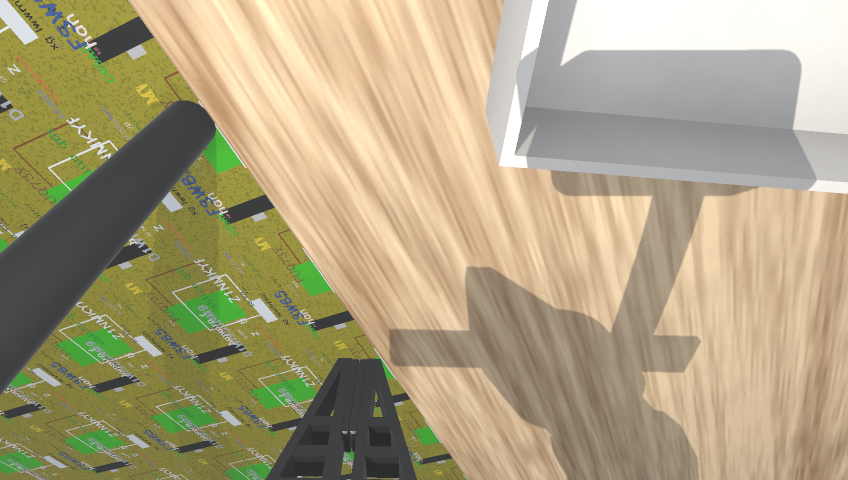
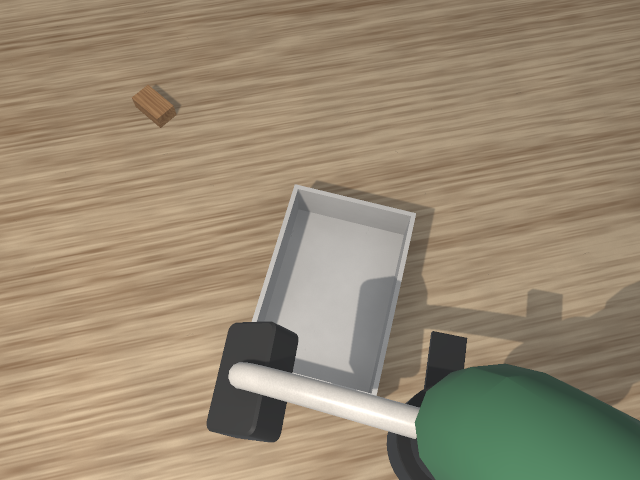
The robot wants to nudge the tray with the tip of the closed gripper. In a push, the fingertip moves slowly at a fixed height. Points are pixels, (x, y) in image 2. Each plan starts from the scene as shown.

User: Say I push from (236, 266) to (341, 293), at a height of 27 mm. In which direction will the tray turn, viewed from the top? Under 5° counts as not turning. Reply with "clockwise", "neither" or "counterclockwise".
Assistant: neither

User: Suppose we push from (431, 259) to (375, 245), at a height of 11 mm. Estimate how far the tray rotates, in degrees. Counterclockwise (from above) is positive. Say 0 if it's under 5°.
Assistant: 14

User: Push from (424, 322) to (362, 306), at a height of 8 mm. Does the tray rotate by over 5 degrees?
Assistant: No.

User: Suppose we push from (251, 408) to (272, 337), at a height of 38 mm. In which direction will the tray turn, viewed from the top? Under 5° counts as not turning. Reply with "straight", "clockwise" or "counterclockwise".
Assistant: clockwise

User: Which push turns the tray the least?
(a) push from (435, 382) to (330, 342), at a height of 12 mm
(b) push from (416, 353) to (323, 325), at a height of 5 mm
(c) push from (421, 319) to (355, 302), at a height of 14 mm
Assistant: (c)

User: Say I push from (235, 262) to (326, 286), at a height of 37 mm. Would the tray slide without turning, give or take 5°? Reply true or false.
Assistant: true

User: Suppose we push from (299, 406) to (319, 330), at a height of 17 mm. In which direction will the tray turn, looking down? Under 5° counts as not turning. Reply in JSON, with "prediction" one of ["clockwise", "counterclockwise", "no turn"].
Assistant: {"prediction": "no turn"}

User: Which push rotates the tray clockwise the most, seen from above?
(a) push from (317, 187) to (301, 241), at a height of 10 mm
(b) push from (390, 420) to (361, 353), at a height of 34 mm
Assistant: (b)

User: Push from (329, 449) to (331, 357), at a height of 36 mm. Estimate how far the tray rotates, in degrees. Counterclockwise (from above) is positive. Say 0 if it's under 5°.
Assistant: 0
